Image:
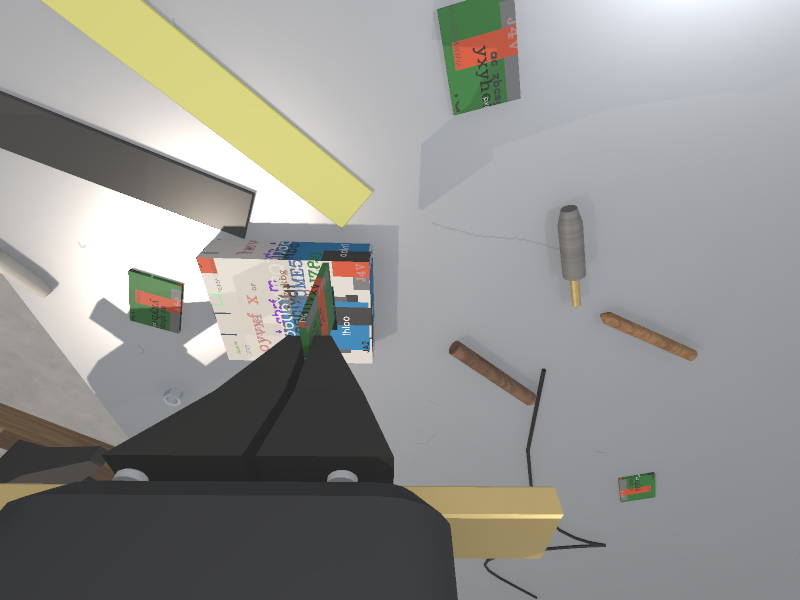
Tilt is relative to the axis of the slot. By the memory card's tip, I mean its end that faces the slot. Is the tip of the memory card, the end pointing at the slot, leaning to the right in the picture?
Yes
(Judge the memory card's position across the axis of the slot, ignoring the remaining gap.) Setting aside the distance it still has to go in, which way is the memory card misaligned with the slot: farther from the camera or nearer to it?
Nearer
